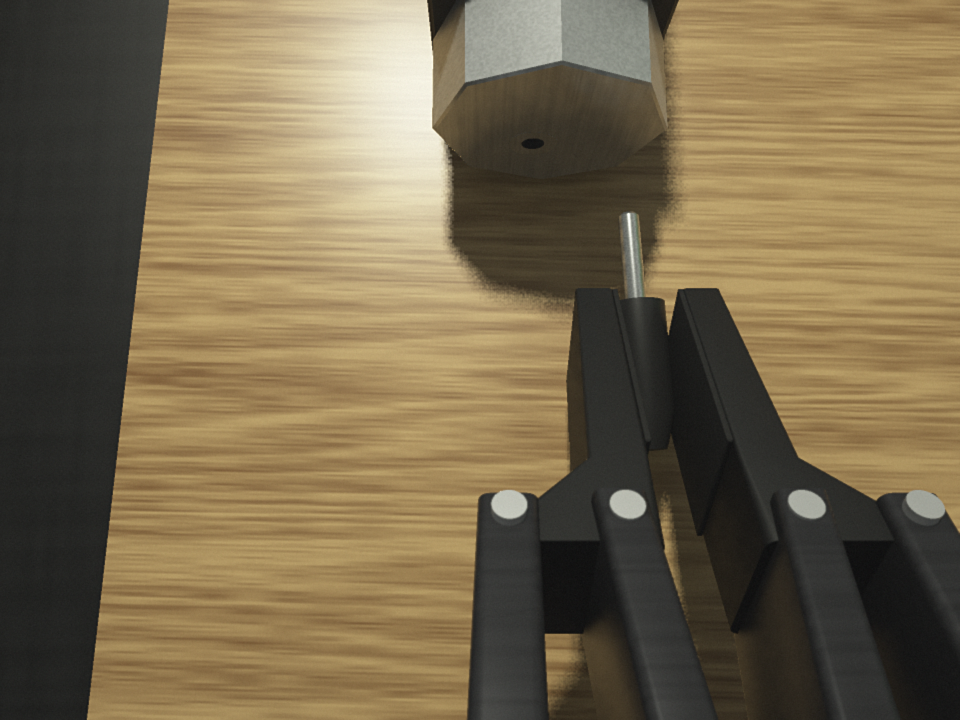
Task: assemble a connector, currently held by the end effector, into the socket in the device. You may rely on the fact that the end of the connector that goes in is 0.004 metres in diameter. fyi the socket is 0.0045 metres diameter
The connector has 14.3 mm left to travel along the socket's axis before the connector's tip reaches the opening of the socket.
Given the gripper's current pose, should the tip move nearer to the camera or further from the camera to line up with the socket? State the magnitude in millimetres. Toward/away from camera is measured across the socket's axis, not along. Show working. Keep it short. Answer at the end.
Tip at x=628, y=214, socket at x=532, y=143
Gap along the axis ≈ 14.3 mm
Pushed straight in, it lands at x=625, y=145
Its miss has a component of 7.7 px further from the camera
Scale that way ≈ 2.36 px/mm
Offset = 7.7 / 2.36 = 3.3 mm
So: Nearer, 3.3 mm
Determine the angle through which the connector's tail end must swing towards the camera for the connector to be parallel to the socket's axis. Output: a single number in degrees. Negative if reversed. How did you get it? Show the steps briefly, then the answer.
Tip at x=628, y=214
30 mm back along its center line: x=641, y=366
If it were straight, that would be at x=634, y=366
The difference has a component of 0.6 px further from the camera
At about 1.03 px/mm, that's 0.6 / 1.03 = 0.6 mm
Its tail end leans asin(0.6 / 30) = 1° that way, so its tip points nearer to the camera
So: 1
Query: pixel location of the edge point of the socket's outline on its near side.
x=531, y=138
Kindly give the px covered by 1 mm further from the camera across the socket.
2.4
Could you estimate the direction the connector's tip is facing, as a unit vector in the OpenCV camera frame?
[-0.05, -0.98, 0.18]
